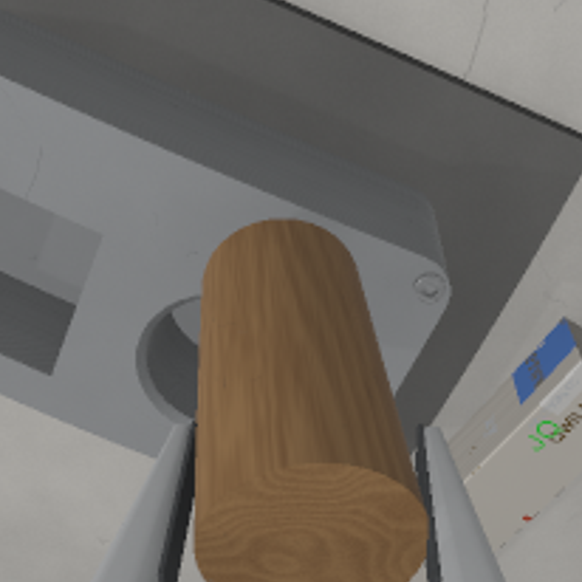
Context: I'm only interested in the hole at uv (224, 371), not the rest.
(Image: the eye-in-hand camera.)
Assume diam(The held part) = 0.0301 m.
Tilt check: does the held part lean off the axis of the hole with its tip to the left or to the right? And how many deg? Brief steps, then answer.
Tip at [281, 289]
50 mm back along its center line: [301, 459]
If it were straight, that would be at [260, 459]
The difference has a component of 40.4 px to the right
At about 7.03 px/mm, that's 40.4 / 7.03 = 5.7 mm
Its back end leans asin(5.7 / 50) = 7° that way, so its tip points to the left
So: Left, 7°
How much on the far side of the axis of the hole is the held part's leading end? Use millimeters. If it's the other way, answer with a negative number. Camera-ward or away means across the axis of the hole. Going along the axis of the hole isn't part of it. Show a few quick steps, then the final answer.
Tip at [281, 289], hole at [224, 371]
Gap along the axis ≈ 9.5 mm
Pushed straight in, it lands at [283, 265]
Its miss has a component of 113.6 px nearer to the camera
Scale that way ≈ 4.06 px/mm
Offset = 113.6 / 4.06 = 28.0 mm
So: -28.0
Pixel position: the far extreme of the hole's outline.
[215, 431]
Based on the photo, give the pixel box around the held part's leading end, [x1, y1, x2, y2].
[202, 218, 359, 354]
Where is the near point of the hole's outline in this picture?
[234, 303]
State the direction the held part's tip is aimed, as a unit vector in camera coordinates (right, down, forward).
[-0.12, -0.27, 0.95]
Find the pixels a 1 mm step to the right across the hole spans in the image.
4.7
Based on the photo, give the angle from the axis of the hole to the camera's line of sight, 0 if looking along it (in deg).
36°
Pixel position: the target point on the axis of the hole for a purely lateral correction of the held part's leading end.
[219, 397]
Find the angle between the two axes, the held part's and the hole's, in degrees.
7°
